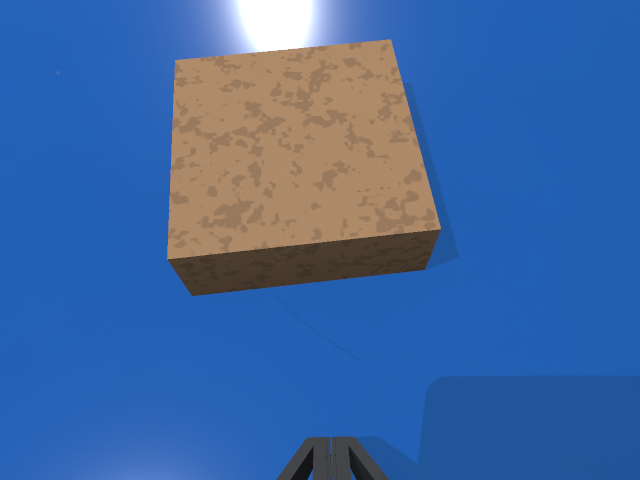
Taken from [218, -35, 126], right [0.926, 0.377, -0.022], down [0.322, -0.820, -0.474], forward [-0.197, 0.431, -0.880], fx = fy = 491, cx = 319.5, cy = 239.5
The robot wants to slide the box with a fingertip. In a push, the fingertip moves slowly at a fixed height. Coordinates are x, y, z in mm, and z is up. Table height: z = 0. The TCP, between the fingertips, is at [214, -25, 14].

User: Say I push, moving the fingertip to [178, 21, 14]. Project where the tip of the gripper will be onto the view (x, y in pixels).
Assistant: [267, 218]

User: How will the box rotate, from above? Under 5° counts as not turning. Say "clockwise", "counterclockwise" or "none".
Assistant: clockwise
